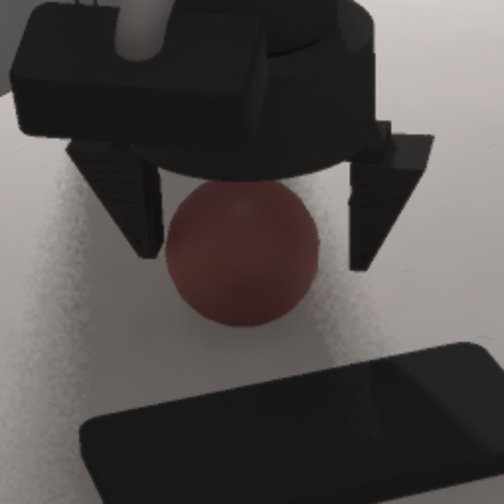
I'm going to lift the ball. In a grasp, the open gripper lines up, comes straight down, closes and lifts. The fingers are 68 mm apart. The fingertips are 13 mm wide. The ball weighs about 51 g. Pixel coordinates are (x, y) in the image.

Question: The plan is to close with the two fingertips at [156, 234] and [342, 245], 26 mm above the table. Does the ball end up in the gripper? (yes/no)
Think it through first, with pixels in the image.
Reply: Way in: clear.
The fingers overlap it by 28 mm from their tips.
Width at the pads: 53 mm
Once gripped, the pads press on it about 10° from head-on.
Weight: about 51 g
Center of mass: [242, 250], 10 mm horizontally from the middle of where it's gripped
The pads can hold that.
Answer: yes
